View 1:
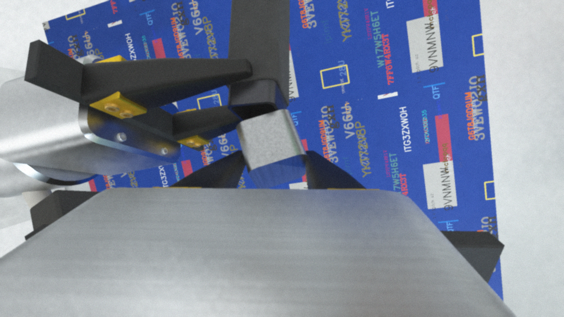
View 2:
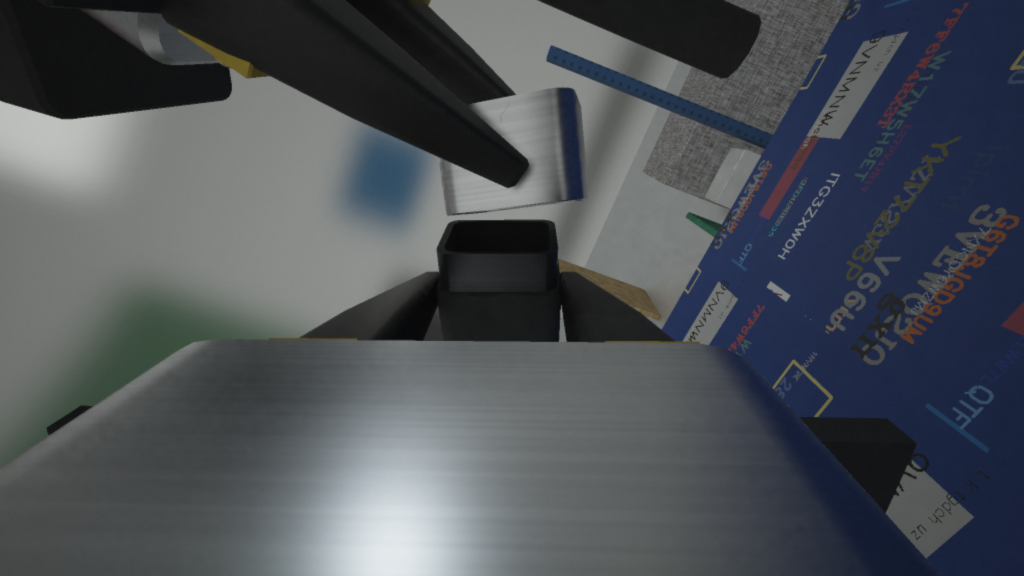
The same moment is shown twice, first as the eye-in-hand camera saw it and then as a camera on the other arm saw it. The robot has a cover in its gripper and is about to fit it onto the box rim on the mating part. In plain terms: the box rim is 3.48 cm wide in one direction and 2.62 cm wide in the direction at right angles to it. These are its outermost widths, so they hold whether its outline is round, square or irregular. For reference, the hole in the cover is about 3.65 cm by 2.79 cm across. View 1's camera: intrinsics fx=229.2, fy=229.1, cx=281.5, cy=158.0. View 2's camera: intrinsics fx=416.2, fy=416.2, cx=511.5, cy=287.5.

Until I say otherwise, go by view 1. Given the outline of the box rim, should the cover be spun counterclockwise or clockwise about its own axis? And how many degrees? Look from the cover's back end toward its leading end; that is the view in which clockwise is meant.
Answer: 10.7 degrees counterclockwise
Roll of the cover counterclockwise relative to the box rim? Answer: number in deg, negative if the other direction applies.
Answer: -10.7
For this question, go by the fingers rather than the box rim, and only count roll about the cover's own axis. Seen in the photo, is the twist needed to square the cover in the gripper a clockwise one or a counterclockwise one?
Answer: It's a clockwise twist.
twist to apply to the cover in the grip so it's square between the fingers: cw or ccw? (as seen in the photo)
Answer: cw
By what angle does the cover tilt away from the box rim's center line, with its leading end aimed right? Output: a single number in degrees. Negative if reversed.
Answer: -16.8
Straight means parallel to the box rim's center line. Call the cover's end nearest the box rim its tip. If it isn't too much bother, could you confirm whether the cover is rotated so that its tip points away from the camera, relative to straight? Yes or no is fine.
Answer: Yes
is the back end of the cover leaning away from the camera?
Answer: no
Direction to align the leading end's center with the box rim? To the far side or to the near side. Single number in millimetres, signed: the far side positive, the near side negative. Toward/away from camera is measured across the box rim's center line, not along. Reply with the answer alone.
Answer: -5
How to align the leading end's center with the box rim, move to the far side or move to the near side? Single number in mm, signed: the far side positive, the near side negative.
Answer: -5
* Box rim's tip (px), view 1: (259, 116)
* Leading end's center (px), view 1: (266, 132)
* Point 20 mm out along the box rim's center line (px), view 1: (258, 150)
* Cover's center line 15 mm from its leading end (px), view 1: (273, 154)
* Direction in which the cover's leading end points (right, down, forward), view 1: [-0.30, -0.88, 0.37]
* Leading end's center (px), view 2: (520, 207)
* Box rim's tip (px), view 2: (499, 235)
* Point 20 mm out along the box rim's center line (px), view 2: (496, 169)
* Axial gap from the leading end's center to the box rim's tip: 8 mm
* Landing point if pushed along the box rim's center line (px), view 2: (520, 232)
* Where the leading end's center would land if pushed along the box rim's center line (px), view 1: (267, 120)
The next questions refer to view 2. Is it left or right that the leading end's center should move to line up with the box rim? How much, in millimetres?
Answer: 7 mm left
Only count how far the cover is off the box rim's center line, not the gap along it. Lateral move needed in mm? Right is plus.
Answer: -7 mm
